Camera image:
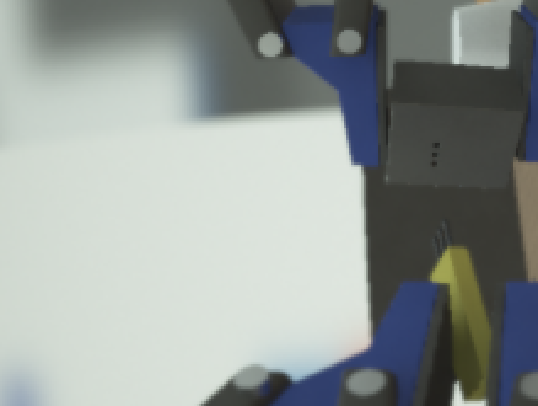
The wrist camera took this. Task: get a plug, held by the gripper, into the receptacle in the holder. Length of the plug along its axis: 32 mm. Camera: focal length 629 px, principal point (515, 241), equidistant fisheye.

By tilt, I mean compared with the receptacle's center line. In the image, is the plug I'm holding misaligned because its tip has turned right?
No

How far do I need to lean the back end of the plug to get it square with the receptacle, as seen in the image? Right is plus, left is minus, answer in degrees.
-9°

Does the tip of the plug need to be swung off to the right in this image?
Yes.

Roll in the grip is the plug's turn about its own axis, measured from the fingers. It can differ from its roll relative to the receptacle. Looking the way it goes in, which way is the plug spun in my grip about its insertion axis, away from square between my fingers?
Clockwise

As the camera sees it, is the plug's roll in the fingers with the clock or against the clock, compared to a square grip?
with the clock

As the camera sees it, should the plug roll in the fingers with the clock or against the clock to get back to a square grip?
against the clock

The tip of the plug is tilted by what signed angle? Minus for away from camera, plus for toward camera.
+7°

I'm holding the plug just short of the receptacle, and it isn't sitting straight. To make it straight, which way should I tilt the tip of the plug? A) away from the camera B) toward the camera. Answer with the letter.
A

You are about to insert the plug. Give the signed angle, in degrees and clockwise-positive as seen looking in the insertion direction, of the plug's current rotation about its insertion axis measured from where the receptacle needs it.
+14°

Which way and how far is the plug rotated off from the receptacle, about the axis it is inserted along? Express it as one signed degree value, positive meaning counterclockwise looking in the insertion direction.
-14°

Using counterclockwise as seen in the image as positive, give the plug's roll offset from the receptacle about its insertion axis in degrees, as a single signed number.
-14
